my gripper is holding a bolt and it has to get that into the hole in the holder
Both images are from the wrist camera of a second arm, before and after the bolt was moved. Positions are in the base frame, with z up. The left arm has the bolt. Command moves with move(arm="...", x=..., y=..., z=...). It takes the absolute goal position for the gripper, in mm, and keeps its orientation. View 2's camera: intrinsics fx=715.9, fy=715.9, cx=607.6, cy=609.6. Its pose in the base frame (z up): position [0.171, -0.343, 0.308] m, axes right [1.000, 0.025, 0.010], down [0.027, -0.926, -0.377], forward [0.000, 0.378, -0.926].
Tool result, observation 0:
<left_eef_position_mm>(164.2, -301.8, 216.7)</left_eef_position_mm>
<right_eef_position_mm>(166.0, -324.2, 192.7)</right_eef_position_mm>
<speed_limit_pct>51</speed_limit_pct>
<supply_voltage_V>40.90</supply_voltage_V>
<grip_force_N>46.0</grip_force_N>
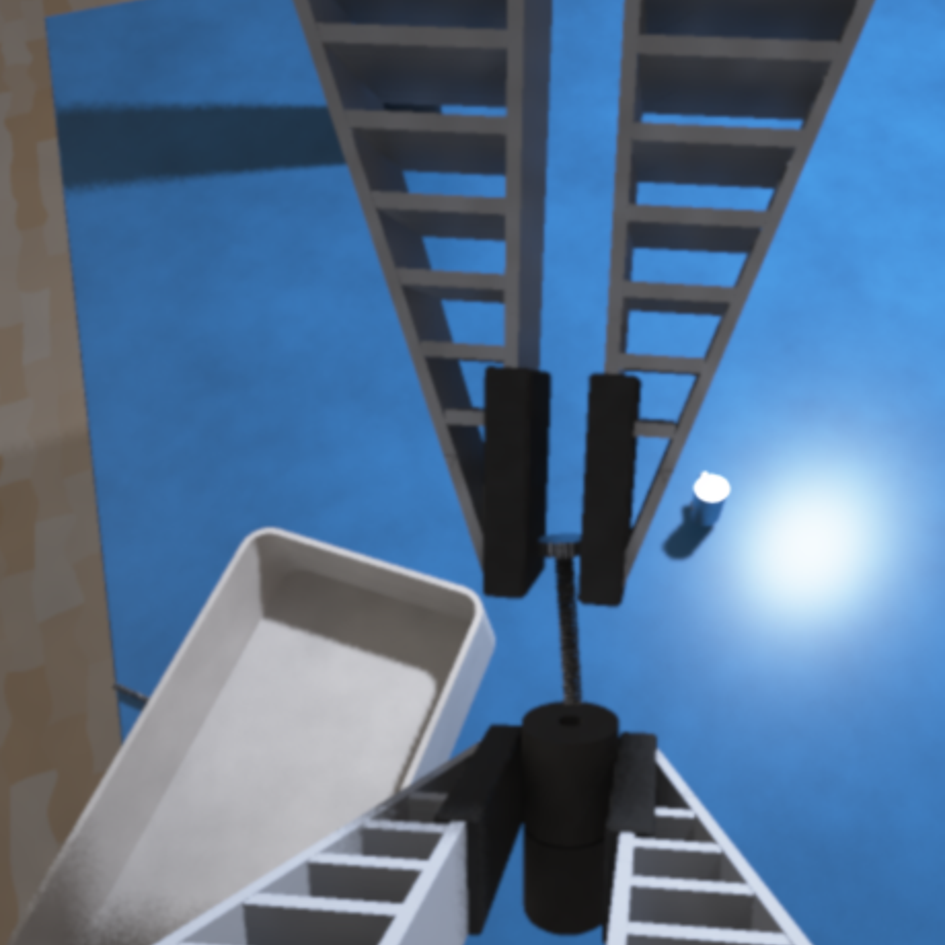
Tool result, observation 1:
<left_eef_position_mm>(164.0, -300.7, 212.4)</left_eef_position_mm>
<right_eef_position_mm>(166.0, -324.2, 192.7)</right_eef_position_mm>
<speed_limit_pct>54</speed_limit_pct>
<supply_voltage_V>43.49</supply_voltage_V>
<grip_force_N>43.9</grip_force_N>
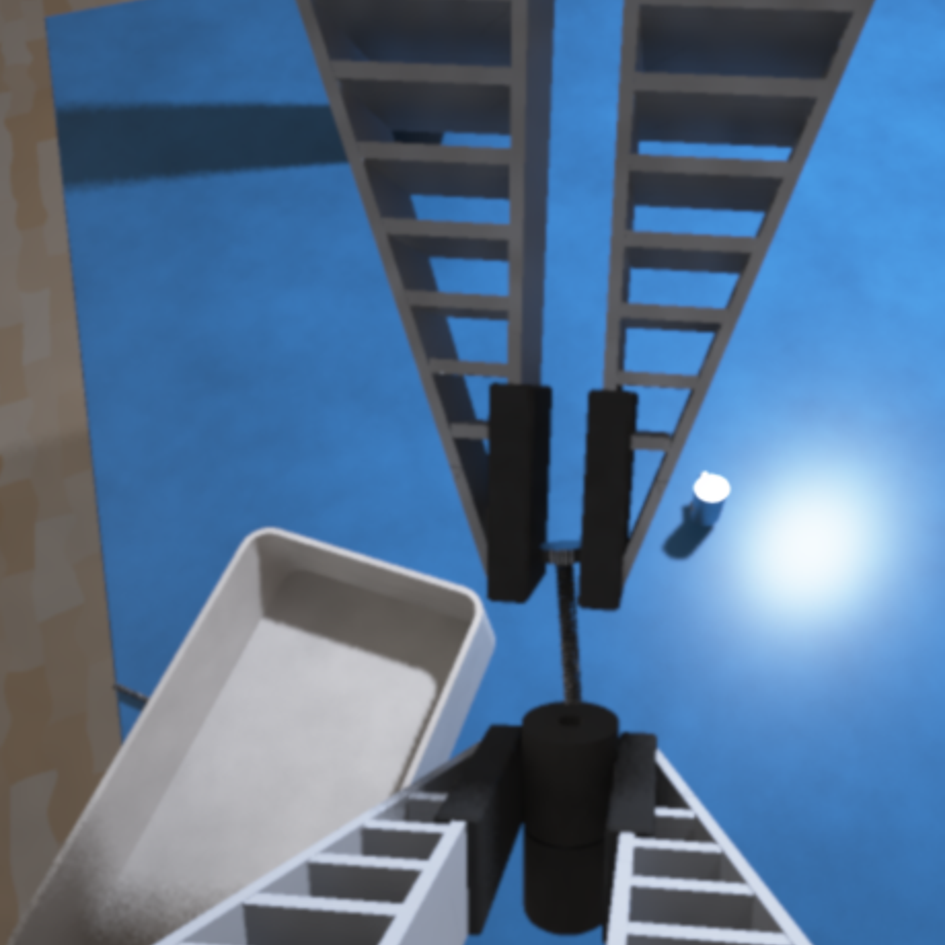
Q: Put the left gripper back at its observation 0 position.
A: move(arm="left", x=164.2, y=-301.8, z=216.7)
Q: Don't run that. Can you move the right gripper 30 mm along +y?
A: move(arm="right", x=166.0, y=-294.2, z=192.7)
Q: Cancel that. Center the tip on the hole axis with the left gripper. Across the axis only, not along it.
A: move(arm="left", x=163.8, y=-302.6, z=214.7)
